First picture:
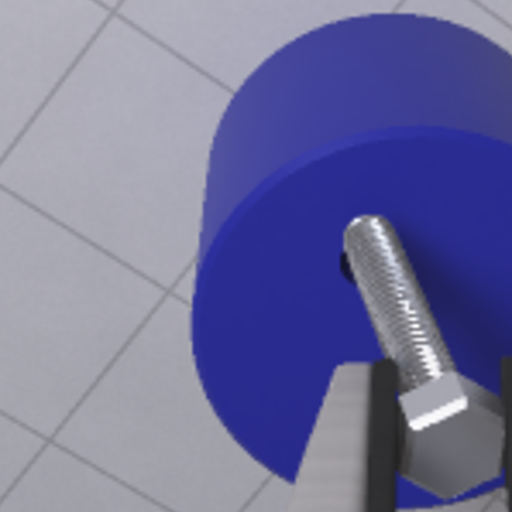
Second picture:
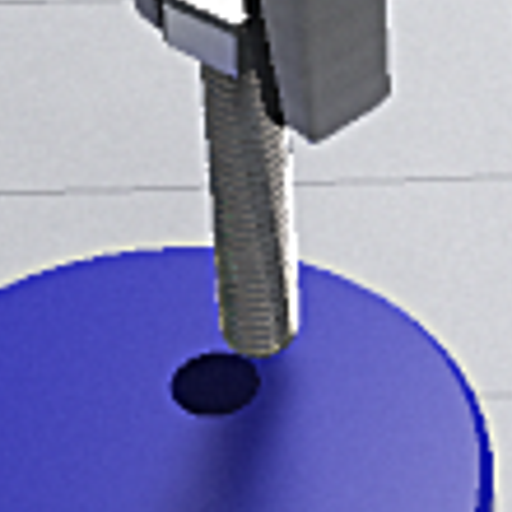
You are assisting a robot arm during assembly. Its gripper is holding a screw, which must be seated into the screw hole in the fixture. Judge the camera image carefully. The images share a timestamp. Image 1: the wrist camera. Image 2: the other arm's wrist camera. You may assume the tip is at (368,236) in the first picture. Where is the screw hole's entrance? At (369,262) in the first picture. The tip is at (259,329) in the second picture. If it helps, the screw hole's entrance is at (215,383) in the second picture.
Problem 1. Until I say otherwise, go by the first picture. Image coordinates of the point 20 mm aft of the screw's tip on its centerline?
(407,331)
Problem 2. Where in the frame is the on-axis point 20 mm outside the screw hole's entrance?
(379,352)
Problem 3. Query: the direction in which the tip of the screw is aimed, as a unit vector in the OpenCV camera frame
[-0.22, -0.36, 0.91]
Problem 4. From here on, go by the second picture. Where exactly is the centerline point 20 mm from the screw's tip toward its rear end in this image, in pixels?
(249,163)
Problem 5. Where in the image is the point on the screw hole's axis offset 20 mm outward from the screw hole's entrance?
(188,193)
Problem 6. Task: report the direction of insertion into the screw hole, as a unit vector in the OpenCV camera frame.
[-0.01, 0.73, 0.68]
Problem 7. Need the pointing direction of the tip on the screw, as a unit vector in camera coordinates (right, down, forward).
[-0.07, 0.63, 0.77]
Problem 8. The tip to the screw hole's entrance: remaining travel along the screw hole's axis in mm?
3 mm
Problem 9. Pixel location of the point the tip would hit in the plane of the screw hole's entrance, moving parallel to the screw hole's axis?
(262,353)
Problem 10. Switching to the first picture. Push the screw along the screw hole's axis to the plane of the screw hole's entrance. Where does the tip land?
(367,226)
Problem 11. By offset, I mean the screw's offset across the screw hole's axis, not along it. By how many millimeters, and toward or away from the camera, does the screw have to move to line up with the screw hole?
5 mm away from the camera.
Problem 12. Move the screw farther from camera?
Yes
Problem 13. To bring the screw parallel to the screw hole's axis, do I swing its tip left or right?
Right
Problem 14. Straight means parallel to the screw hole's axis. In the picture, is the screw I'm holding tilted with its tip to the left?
Yes
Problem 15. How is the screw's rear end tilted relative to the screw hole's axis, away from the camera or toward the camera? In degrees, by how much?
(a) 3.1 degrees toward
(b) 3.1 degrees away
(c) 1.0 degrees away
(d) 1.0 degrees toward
b
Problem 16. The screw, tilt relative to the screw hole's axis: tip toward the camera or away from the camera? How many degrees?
3.1 degrees toward
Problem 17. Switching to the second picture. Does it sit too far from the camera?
Yes.
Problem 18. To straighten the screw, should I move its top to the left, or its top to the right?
Top to the left
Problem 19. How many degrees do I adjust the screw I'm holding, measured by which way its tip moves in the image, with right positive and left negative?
2.0°
